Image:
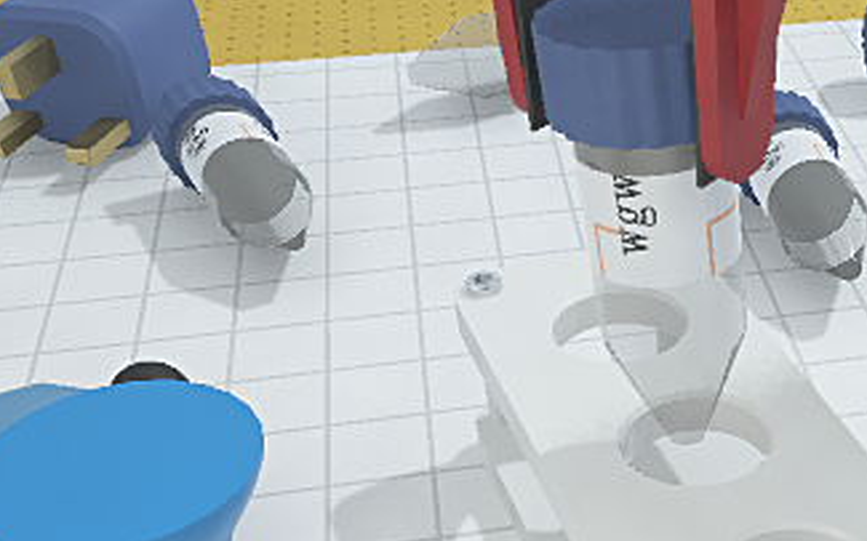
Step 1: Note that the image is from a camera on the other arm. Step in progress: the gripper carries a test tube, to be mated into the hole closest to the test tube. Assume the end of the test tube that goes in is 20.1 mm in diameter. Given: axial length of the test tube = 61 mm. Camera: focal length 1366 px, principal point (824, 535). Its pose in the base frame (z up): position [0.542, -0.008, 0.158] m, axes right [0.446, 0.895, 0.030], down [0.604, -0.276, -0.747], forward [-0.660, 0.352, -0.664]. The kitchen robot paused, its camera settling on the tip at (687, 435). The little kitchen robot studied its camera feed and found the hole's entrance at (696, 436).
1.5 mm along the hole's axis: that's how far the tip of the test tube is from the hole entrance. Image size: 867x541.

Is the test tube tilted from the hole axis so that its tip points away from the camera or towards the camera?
towards
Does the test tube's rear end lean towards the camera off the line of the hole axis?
no
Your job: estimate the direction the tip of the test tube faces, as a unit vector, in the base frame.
[0.06, 0.04, -1.00]
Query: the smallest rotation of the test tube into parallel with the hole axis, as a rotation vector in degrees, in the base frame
[-2, 3, 0]
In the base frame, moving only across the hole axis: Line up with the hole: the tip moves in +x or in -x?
-x
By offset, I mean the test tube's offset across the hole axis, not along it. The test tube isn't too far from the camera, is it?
No, it isn't.
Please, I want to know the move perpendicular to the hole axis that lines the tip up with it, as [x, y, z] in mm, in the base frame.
[-1.0, 1.9, 0.0]
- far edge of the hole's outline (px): (694, 393)
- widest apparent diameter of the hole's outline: 146 px
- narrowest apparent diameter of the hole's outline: 88 px
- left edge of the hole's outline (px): (623, 438)
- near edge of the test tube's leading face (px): (687, 445)
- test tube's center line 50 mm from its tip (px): (648, 103)
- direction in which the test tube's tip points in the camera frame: [0.03, 0.77, 0.64]
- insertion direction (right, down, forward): [-0.03, 0.75, 0.66]
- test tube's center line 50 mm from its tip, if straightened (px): (672, 109)
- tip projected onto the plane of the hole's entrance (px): (687, 443)
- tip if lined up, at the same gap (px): (696, 428)
